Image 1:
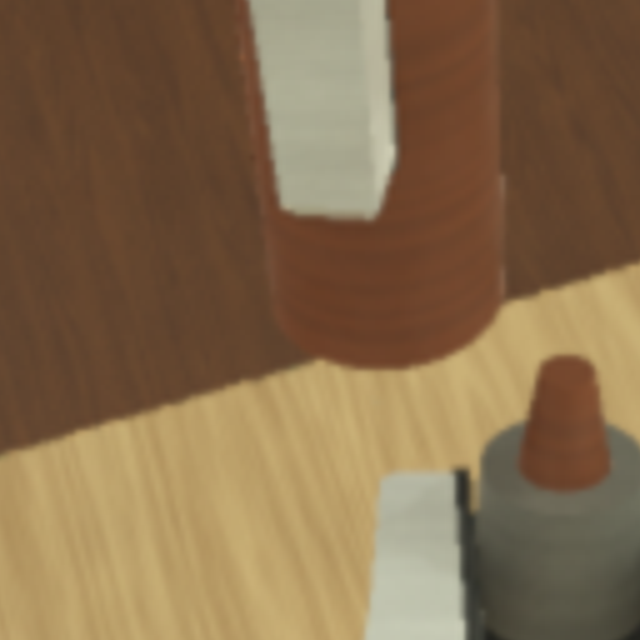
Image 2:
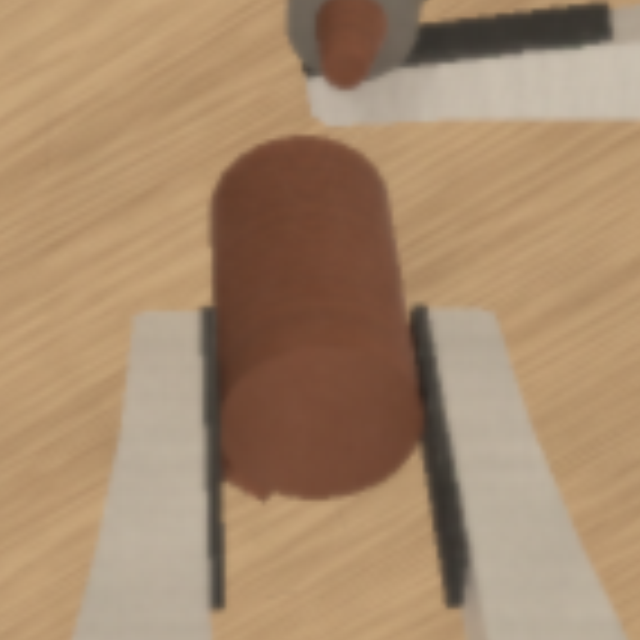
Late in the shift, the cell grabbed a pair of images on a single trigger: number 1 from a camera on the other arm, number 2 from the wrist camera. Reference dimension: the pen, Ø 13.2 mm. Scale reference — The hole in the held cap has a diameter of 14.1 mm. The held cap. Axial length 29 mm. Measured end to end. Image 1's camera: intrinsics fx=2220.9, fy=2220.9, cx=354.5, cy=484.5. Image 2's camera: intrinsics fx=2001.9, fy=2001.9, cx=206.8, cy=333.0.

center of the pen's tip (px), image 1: (567, 370)
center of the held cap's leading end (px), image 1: (388, 295)
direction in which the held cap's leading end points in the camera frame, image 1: [0.07, 0.70, 0.71]
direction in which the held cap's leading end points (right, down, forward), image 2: [-0.02, -0.63, 0.77]
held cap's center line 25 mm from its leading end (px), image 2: (317, 391)
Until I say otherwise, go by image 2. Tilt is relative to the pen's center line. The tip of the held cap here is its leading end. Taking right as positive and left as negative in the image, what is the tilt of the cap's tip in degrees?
-9°
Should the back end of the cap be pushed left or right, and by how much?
Left, 9°
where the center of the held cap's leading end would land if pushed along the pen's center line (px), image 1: (389, 329)
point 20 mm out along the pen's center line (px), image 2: (325, 202)
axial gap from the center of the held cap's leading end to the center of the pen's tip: 3 mm
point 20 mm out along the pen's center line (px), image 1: (575, 104)
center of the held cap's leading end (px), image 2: (299, 208)
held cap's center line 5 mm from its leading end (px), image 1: (383, 239)
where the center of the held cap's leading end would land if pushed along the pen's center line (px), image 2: (302, 191)
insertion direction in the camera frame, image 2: [0.13, -0.62, 0.78]
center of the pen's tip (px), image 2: (344, 70)
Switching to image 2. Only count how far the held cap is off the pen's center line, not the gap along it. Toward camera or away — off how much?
13 mm away from the camera.
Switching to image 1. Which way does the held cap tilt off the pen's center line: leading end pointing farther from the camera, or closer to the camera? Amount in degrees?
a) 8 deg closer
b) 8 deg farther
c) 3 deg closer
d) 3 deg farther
b
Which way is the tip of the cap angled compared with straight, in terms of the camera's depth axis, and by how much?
Away from the camera, 8°
